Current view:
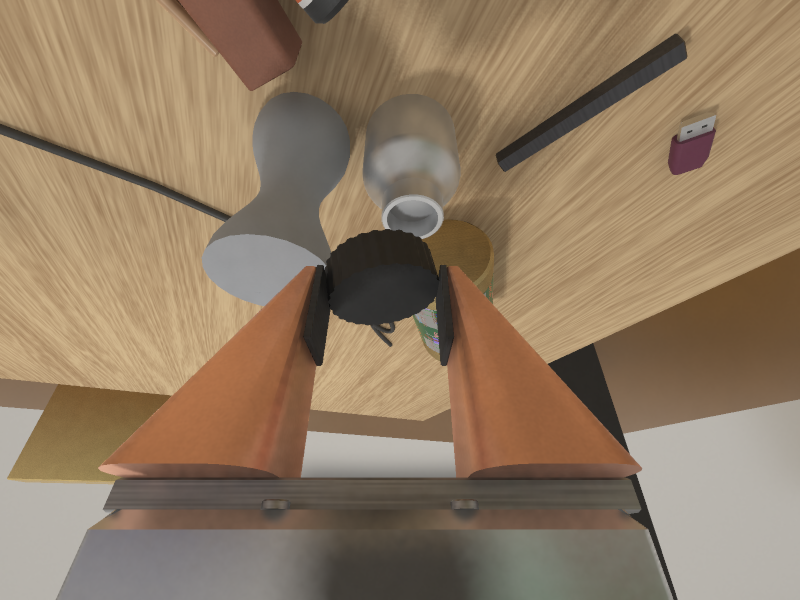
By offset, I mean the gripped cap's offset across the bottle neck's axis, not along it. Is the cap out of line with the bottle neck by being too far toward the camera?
Yes
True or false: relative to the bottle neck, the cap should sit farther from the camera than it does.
True
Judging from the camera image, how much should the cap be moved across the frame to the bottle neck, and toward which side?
12.5 mm toward the right
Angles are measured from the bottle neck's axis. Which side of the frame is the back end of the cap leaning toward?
Right
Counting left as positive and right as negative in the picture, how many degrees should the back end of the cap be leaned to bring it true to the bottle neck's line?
11°
